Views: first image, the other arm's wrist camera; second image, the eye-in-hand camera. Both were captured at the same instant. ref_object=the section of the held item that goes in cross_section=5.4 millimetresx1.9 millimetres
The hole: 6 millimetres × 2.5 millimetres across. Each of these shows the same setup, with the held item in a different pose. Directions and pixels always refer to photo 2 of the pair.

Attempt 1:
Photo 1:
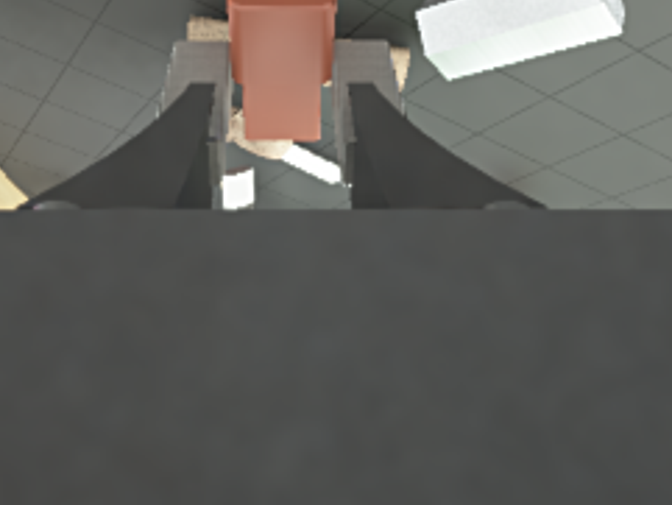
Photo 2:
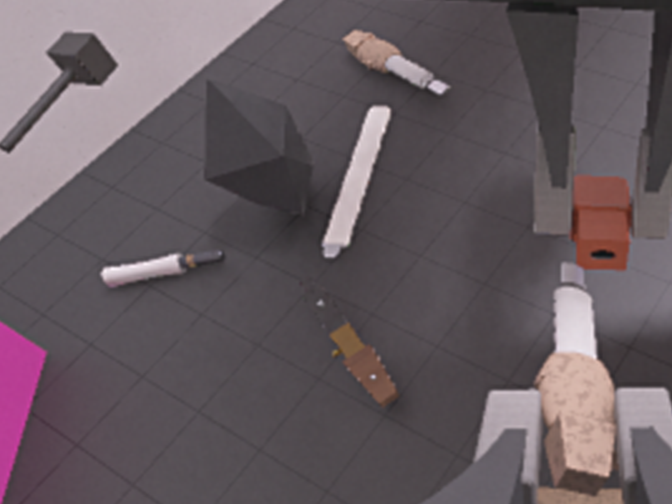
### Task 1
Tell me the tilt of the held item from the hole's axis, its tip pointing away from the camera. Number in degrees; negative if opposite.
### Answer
4
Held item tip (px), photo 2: [572, 267]

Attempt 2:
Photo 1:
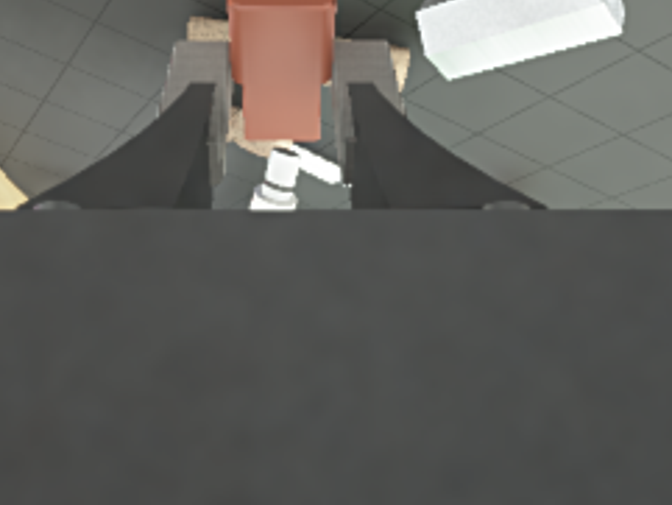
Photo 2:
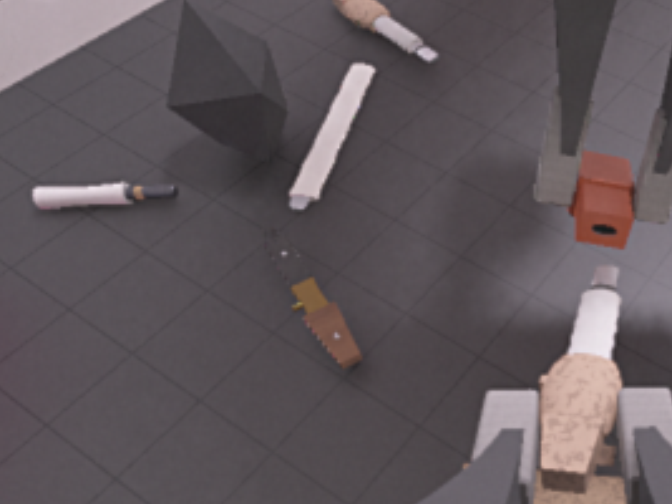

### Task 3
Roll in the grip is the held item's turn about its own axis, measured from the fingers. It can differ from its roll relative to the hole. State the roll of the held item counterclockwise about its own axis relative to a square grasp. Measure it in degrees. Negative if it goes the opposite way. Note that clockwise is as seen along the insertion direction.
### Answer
0

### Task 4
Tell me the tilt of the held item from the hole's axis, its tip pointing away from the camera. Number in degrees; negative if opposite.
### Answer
4
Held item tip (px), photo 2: [607, 268]

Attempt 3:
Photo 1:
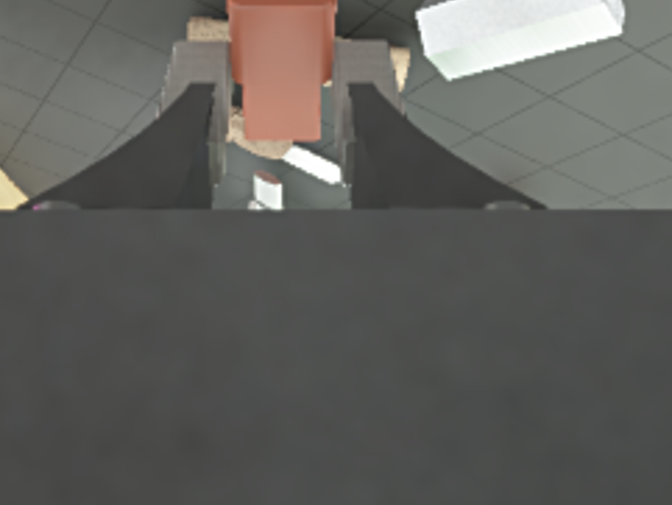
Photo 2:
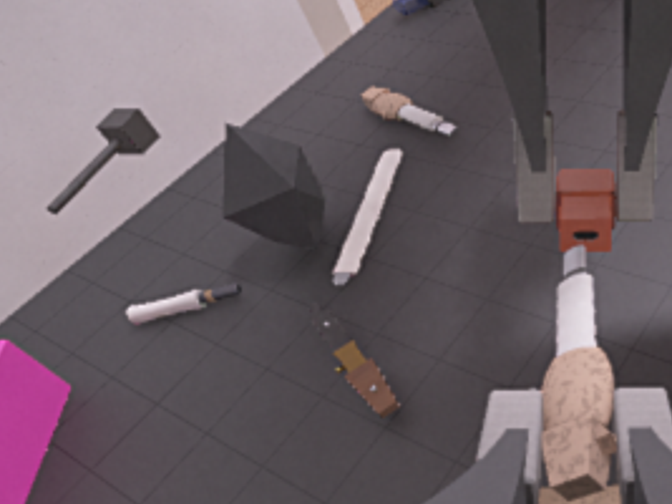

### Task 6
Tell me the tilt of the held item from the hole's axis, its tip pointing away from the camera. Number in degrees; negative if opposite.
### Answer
-9
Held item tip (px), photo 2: [574, 251]

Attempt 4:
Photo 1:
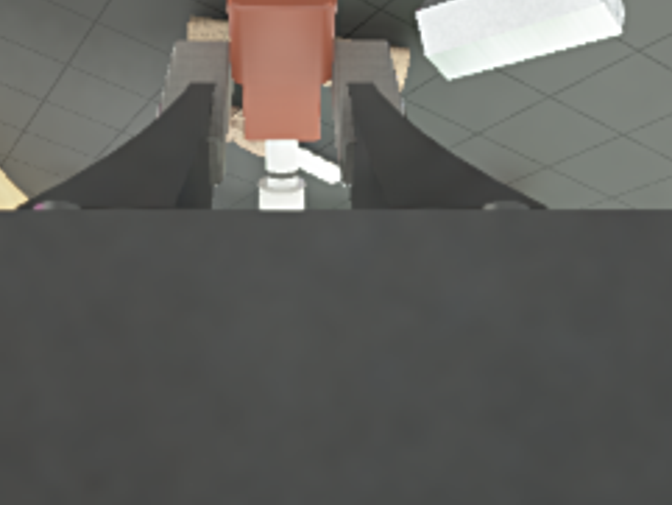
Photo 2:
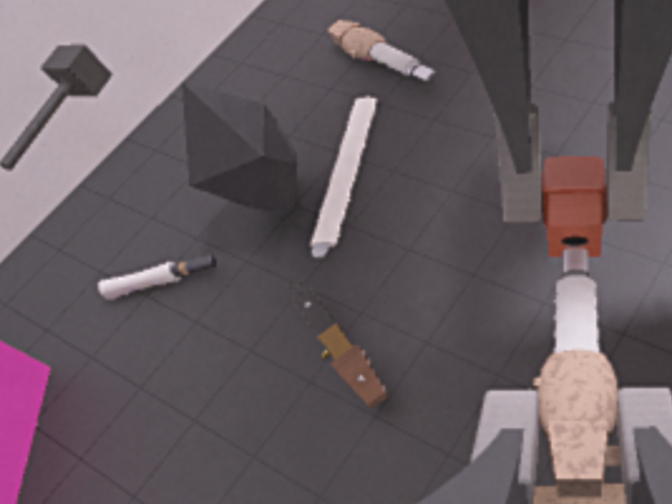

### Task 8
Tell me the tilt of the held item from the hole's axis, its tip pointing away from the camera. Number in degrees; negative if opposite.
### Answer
0
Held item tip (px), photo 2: [575, 251]

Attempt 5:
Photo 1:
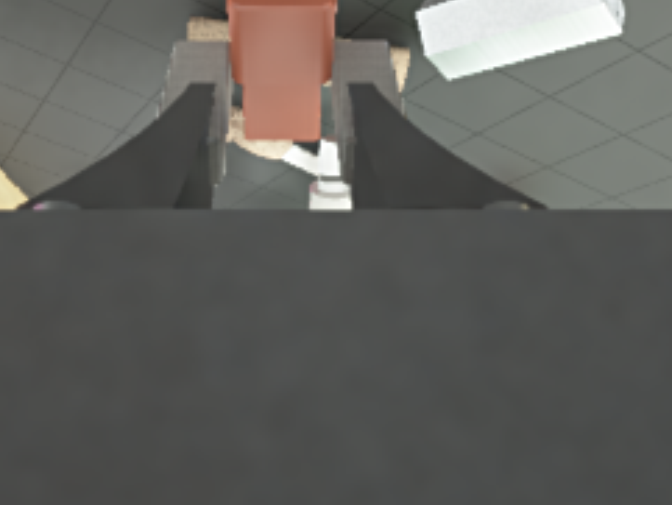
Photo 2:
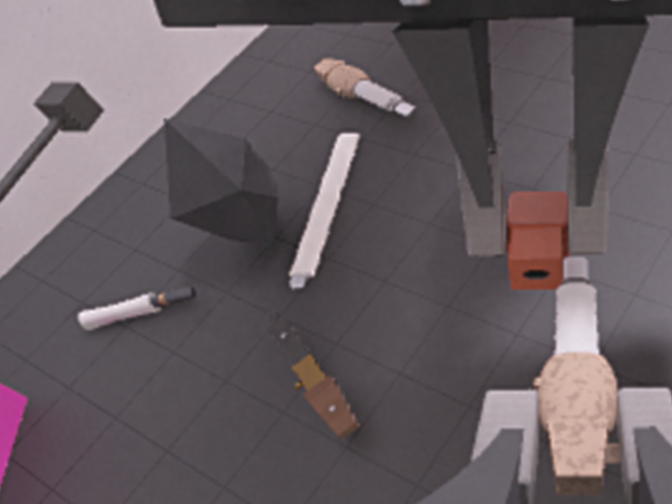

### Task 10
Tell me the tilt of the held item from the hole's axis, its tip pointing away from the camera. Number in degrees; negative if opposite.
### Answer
0
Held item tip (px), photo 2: [575, 260]

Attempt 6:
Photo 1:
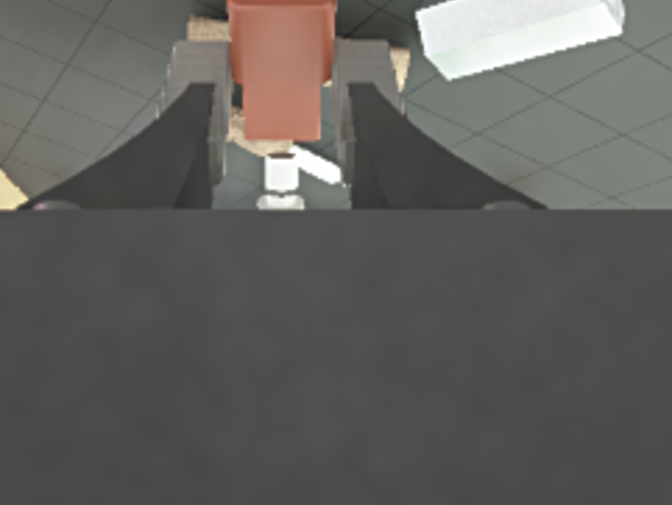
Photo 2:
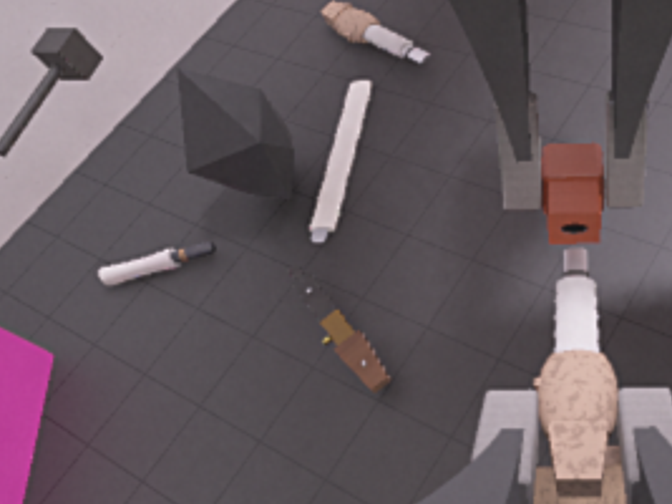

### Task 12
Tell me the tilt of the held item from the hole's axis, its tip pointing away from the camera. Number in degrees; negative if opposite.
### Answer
2
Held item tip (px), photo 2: [575, 251]
